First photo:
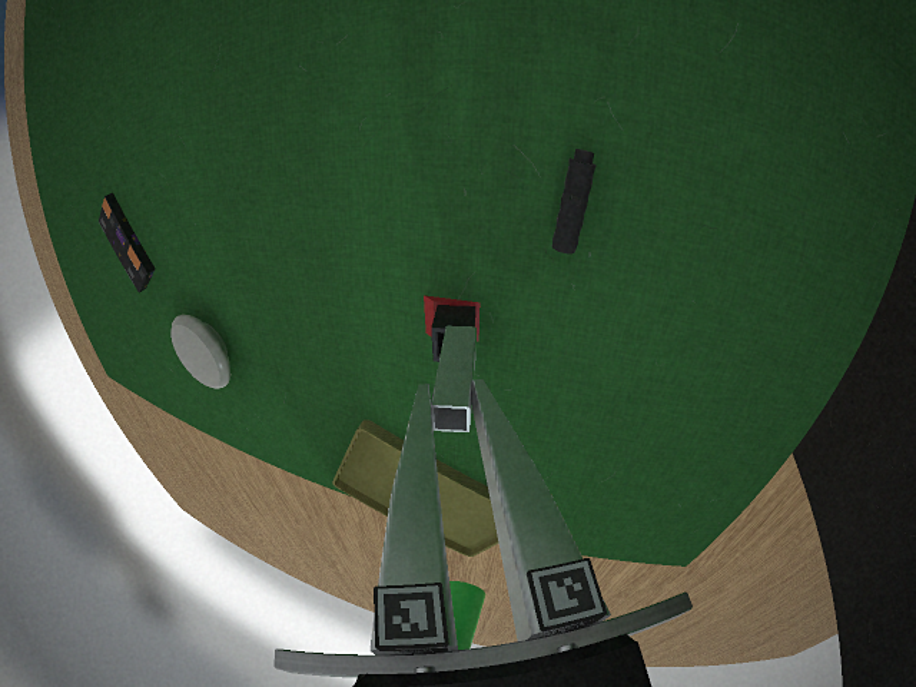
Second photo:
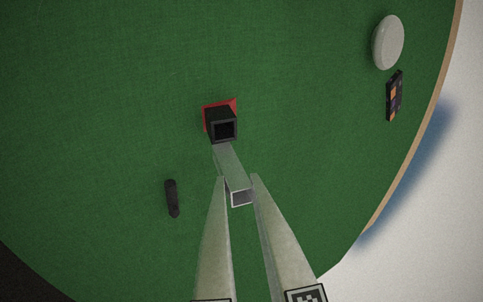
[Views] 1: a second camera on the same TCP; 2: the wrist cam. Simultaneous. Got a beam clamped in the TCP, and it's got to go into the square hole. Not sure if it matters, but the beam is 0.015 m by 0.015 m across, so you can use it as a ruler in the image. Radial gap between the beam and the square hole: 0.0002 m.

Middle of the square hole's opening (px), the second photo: [224, 131]
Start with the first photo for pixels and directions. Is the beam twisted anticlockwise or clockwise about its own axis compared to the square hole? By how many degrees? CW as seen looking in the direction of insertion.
0 deg
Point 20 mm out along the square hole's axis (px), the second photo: [231, 145]
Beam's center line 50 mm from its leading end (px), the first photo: [451, 413]
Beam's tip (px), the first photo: [461, 338]
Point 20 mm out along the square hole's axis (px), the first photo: [448, 369]
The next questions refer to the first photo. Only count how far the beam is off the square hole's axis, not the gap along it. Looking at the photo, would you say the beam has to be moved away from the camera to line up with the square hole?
Yes
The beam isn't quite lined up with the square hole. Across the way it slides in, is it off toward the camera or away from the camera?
toward
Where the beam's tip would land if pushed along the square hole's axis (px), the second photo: [218, 144]
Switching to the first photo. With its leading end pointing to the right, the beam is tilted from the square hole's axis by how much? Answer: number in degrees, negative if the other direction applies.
0
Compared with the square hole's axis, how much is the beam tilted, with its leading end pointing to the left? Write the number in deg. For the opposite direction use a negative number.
0
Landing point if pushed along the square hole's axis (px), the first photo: [462, 328]
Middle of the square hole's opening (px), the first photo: [452, 346]
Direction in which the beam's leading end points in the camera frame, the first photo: [0.09, -0.60, 0.80]
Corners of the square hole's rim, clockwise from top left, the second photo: [214, 125], [233, 121], [233, 137], [215, 141]
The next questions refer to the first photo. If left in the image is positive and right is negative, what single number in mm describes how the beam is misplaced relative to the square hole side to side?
-3.9 mm
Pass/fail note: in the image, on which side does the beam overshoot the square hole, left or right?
Right
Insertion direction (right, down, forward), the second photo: [-0.32, -0.59, 0.75]
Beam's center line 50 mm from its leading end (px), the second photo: [240, 194]
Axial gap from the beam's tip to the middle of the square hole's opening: 9.5 mm
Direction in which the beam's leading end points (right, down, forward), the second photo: [-0.32, -0.55, 0.77]
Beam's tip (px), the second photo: [221, 151]
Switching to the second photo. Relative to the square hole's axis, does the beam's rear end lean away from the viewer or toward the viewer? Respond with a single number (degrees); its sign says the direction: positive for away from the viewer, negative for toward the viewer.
-2
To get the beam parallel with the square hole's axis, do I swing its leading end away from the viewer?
No
